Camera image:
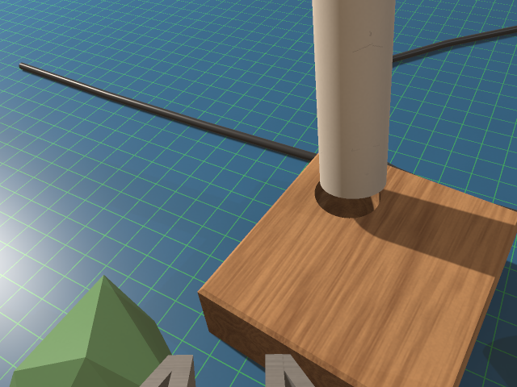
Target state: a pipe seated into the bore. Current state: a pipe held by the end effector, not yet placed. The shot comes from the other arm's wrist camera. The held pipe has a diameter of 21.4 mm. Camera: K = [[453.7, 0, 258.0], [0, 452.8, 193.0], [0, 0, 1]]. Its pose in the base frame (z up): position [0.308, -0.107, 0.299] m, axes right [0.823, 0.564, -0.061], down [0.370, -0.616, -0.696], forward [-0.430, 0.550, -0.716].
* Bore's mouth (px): (347, 193)
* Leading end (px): (352, 180)
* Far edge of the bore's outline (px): (349, 171)
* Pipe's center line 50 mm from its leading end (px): (353, 24)
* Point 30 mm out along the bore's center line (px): (355, 124)
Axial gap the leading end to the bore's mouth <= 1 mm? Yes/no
No
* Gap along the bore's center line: 9.0 mm
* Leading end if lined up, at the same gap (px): (349, 175)
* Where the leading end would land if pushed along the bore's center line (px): (350, 199)
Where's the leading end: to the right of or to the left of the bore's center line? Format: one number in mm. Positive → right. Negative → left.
1.3
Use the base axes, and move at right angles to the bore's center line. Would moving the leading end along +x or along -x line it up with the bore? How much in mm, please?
-x, 2.2 mm
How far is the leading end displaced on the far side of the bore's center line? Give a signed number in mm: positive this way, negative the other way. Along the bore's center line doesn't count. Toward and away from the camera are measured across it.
-2.6
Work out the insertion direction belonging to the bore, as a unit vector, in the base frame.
[0.00, 0.00, -1.00]
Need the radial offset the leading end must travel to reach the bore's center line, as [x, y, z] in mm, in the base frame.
[-2.2, 1.9, 0.0]
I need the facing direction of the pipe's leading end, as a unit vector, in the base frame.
[0.17, -0.15, -0.97]
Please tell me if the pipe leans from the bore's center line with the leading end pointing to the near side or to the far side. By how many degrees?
Near side, 11.8°
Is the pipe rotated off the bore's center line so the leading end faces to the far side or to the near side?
Near side
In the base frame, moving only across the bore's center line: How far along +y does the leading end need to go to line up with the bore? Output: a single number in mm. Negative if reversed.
1.9
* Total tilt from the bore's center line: 13.0°
